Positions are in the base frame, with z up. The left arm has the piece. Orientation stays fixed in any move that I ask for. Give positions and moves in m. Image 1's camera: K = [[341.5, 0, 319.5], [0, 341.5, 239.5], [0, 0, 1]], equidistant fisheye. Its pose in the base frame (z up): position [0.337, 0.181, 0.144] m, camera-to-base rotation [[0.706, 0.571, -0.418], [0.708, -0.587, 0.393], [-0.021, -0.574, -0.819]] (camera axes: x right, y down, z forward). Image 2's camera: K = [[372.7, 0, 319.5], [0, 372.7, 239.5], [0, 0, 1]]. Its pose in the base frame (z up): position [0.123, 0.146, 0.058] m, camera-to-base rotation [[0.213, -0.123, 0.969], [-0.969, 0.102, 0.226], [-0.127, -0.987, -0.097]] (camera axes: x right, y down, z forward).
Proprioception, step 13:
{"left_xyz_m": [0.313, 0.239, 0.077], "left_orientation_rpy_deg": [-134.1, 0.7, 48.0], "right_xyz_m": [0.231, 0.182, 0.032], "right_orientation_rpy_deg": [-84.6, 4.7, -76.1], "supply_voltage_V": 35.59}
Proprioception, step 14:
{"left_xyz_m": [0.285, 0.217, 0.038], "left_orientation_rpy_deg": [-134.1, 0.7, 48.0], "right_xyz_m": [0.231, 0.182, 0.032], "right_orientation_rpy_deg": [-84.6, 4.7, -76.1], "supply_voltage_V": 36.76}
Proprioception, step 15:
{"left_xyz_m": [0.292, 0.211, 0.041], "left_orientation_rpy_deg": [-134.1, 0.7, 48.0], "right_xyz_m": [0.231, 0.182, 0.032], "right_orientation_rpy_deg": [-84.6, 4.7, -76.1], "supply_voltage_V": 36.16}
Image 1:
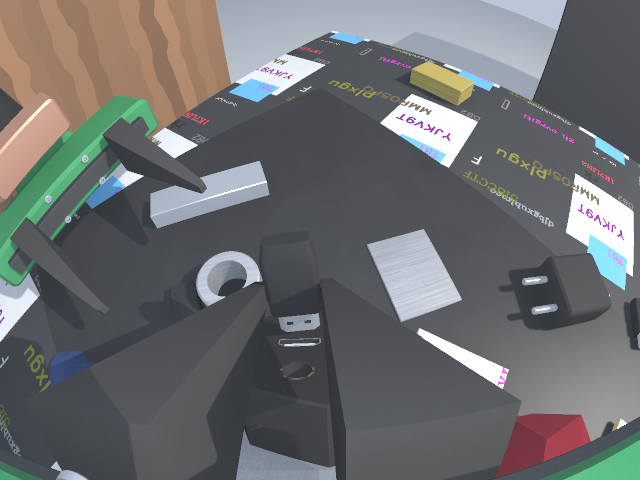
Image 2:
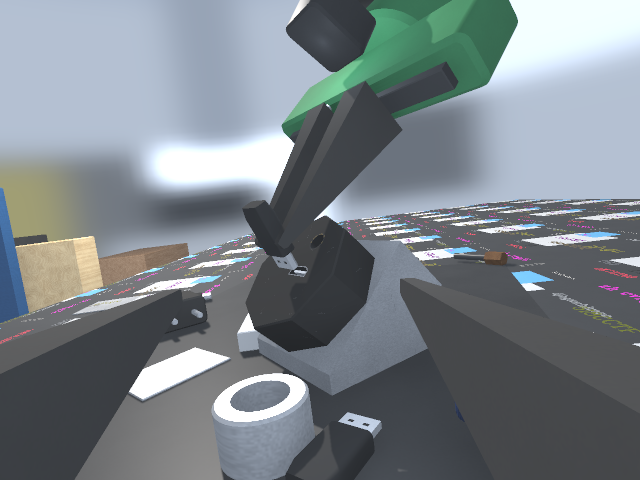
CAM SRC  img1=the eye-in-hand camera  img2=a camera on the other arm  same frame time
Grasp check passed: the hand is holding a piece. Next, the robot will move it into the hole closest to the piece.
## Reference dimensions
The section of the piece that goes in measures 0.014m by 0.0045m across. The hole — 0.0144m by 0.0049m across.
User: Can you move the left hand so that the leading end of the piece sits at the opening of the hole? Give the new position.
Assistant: [0.295, 0.207, 0.038]
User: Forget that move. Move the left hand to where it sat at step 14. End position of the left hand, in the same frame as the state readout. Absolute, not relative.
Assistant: [0.285, 0.217, 0.038]
